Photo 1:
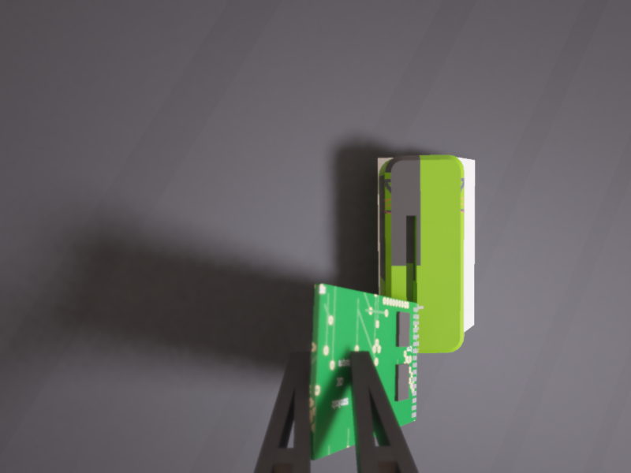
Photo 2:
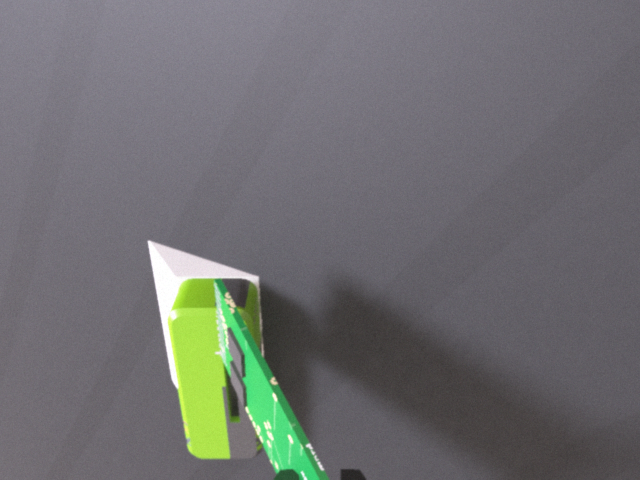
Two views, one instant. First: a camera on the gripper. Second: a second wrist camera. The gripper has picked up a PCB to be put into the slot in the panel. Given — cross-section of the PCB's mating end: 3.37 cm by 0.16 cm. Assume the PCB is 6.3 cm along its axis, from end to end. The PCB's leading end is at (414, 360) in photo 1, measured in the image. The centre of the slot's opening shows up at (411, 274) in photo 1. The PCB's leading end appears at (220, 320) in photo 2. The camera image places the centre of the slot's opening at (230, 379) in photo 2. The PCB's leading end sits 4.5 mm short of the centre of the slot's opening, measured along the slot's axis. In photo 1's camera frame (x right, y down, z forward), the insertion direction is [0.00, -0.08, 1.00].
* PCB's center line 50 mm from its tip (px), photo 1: (341, 366)
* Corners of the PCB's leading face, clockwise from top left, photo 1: (412, 303), (417, 303), (416, 420), (411, 419)
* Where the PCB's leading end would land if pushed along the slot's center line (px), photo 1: (411, 356)

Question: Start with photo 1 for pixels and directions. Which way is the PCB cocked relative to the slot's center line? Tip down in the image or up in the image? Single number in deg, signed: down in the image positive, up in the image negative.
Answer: 14

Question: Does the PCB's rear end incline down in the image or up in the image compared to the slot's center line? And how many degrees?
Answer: Up, 14°
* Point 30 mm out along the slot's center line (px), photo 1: (433, 291)
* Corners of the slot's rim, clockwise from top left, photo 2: (219, 332), (231, 332), (240, 422), (229, 422)

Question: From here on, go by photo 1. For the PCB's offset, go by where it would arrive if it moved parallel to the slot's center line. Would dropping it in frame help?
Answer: No

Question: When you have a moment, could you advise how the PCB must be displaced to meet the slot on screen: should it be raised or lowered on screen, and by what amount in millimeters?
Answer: Raised, 25 mm
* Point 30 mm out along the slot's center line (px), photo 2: (213, 466)
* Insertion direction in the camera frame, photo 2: [0.00, -0.50, 0.87]

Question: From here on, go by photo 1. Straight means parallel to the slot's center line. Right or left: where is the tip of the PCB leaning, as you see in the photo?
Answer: right

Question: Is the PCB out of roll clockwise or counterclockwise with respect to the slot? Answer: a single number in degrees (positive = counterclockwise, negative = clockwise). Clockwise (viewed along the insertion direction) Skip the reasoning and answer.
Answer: 0

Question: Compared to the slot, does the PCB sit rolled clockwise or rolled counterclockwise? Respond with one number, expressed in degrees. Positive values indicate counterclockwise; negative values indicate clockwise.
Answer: 0
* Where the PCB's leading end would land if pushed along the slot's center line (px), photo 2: (223, 310)
